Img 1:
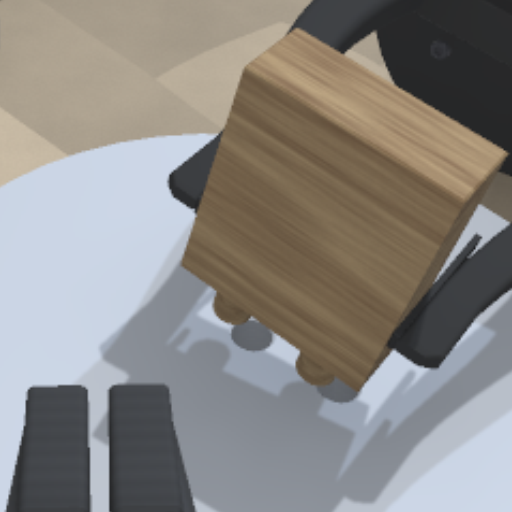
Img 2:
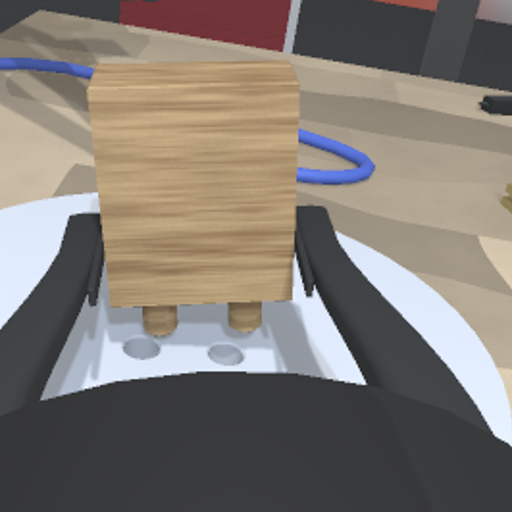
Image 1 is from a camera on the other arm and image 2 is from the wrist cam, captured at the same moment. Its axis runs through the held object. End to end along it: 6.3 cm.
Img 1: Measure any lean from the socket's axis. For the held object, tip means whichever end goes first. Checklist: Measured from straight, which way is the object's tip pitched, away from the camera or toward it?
The tip is pitched 3.7° away from the camera.
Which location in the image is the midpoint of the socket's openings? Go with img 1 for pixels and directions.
(294, 358)
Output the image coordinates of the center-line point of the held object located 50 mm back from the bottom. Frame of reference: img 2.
(195, 131)
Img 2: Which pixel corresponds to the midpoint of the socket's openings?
(184, 350)
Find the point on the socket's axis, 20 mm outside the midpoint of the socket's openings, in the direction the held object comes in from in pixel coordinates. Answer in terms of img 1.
(310, 288)
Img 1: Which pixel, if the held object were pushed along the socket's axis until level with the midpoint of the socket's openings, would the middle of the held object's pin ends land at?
(268, 357)
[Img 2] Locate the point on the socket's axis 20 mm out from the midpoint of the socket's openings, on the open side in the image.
(193, 280)
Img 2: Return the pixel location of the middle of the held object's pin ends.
(203, 325)
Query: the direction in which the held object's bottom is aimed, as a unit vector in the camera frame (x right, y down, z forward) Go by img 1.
[-0.16, 0.70, 0.70]
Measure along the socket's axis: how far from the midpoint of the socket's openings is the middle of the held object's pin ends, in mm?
5.3 mm
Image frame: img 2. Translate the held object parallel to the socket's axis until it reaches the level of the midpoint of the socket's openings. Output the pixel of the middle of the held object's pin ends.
(200, 343)
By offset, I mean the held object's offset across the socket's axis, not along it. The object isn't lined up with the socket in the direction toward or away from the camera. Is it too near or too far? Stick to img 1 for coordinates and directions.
Too near
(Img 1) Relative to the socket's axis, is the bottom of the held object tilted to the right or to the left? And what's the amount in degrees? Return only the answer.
Left, 7.8°
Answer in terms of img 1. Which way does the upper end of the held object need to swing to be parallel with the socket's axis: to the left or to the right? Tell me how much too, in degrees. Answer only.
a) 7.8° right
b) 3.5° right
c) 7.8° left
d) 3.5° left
c
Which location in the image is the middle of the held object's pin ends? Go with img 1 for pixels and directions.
(272, 340)
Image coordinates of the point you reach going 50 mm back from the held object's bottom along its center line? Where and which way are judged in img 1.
(351, 162)
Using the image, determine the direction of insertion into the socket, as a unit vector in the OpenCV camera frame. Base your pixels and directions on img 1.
[-0.05, 0.77, 0.63]
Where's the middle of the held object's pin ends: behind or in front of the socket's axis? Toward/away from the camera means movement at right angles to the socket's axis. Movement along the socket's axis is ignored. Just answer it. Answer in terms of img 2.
Behind
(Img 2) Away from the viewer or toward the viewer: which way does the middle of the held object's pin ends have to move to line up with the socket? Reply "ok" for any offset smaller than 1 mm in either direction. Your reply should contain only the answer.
Toward
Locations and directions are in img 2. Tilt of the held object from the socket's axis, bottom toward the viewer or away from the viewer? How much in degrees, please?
Away, 0.4°
